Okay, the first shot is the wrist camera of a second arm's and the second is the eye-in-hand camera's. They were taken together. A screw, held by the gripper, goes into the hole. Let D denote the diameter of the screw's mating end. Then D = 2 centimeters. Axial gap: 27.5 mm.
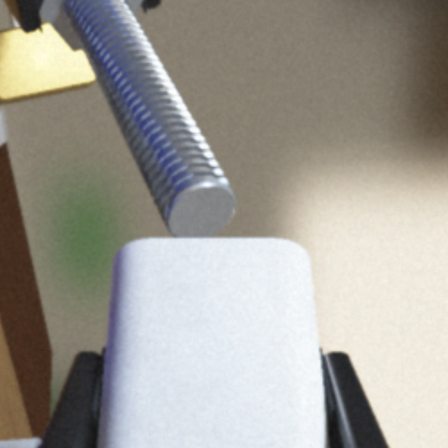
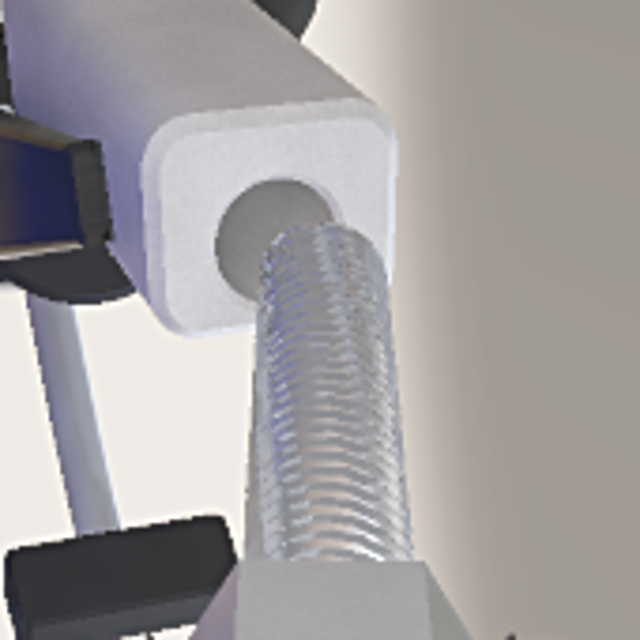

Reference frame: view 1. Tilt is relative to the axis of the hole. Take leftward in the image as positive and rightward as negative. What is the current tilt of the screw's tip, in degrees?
-20°
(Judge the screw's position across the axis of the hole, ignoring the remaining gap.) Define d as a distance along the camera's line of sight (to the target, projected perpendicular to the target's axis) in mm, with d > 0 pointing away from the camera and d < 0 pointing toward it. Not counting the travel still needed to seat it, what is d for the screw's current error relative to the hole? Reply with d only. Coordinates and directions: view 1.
5
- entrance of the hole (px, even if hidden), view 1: [211, 280]
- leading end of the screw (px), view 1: [201, 214]
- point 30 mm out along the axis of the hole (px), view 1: [210, 192]
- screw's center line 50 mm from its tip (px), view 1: [143, 100]
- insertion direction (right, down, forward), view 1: [0.00, 0.84, -0.55]
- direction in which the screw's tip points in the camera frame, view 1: [0.34, 0.79, -0.51]
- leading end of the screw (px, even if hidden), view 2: [323, 280]
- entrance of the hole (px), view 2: [278, 245]
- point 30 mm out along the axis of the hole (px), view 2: [341, 316]
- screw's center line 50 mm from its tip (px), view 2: [325, 436]
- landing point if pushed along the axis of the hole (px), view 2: [265, 217]
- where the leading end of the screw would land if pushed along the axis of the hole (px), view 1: [202, 295]
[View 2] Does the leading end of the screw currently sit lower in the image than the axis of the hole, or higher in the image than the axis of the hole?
higher
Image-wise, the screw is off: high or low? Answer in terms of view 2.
High
